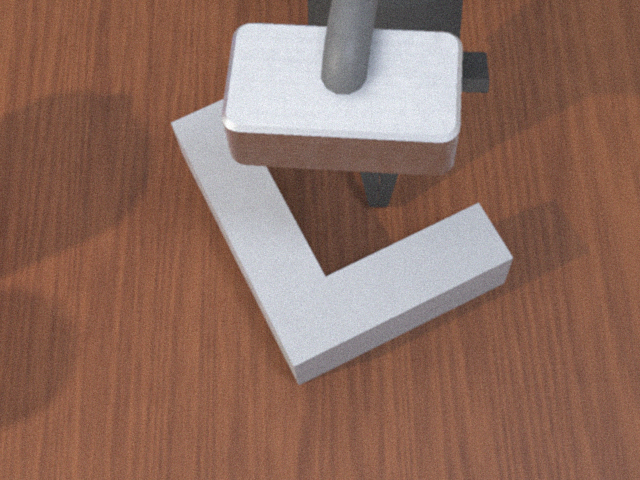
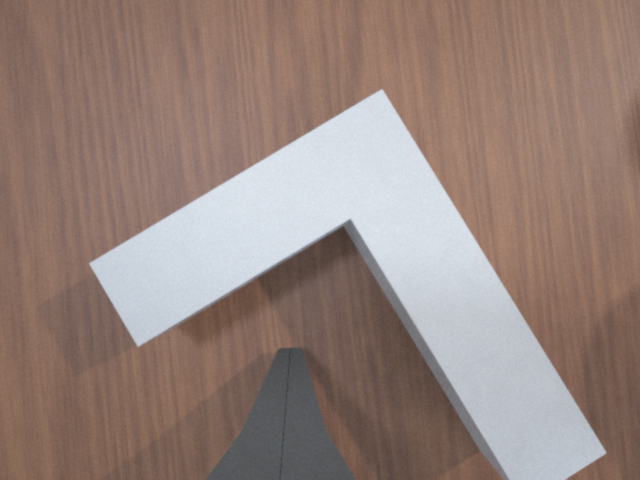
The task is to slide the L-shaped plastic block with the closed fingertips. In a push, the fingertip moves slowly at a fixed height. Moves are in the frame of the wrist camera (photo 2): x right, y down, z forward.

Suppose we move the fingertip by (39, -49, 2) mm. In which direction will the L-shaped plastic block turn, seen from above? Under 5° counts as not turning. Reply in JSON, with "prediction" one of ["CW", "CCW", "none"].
{"prediction": "none"}
